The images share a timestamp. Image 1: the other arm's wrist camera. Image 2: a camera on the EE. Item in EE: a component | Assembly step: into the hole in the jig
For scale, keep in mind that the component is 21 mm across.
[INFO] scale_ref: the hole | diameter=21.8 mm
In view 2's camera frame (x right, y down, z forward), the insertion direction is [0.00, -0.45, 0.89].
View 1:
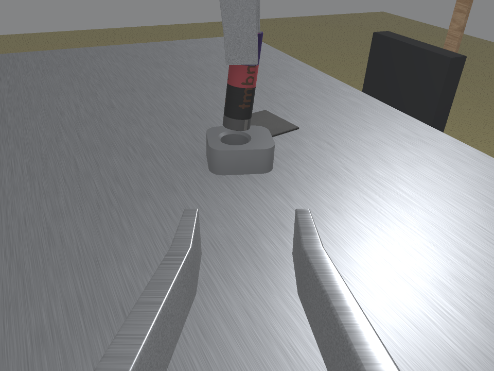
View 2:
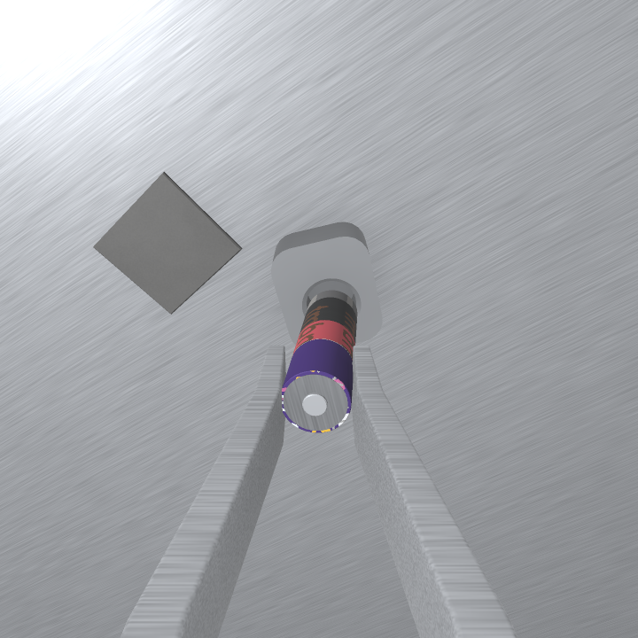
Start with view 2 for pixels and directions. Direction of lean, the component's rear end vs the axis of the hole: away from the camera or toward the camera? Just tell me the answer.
toward
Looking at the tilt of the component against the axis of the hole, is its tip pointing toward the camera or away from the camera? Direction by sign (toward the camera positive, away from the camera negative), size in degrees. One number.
-5
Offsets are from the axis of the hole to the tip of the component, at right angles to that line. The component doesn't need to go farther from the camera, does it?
Yes, it does.
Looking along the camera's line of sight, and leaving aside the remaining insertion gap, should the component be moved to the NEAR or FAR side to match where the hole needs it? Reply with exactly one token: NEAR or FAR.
FAR
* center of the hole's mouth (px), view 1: (234, 137)
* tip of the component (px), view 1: (236, 126)
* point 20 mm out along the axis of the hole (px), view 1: (235, 113)
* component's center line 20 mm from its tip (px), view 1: (239, 100)
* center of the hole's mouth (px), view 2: (331, 305)
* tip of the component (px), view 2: (332, 313)
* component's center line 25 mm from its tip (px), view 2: (327, 338)
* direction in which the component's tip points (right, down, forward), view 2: [0.10, -0.38, 0.92]
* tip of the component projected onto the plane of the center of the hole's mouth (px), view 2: (331, 303)
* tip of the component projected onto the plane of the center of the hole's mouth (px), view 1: (235, 137)
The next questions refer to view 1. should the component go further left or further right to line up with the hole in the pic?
further left
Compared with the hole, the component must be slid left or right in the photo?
Left
